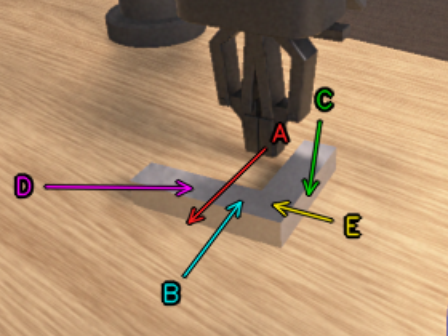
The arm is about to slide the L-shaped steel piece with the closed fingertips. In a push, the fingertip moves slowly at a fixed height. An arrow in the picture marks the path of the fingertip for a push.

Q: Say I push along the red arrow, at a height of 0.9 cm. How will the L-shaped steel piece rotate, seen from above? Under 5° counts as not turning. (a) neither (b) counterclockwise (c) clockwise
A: b
